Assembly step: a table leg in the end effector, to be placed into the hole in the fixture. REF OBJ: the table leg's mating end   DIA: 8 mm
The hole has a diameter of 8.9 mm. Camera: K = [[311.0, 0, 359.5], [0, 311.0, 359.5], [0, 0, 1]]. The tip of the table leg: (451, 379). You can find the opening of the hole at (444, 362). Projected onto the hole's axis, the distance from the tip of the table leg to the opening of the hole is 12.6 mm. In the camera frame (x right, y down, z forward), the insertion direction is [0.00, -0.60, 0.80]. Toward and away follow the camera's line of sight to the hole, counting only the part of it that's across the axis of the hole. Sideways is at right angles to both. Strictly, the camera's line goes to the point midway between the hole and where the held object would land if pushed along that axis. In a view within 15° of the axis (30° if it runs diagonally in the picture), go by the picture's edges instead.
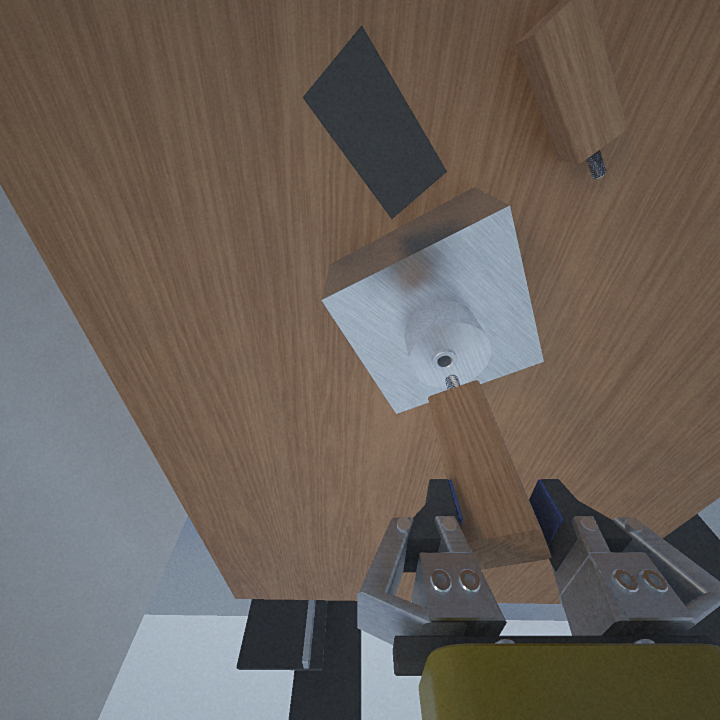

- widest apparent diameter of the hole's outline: 15 px
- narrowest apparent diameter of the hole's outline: 11 px
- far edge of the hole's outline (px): (446, 367)
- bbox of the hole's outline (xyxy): [437, 356, 452, 367]
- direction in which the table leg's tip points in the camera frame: [0.02, -0.61, 0.79]
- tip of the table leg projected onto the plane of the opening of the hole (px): (446, 366)
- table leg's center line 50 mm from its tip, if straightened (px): (476, 449)

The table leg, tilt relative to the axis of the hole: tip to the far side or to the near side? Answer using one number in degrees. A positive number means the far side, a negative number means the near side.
0

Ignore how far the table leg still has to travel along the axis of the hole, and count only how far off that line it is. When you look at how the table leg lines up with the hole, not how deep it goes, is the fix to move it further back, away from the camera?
No

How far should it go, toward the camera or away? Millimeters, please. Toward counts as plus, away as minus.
+3.6 mm

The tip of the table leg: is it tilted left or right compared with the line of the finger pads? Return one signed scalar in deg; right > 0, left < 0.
+1

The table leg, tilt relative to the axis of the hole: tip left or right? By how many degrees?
right, 1°

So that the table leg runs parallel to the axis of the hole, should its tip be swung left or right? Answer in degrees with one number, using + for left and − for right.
+1
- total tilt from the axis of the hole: 1°
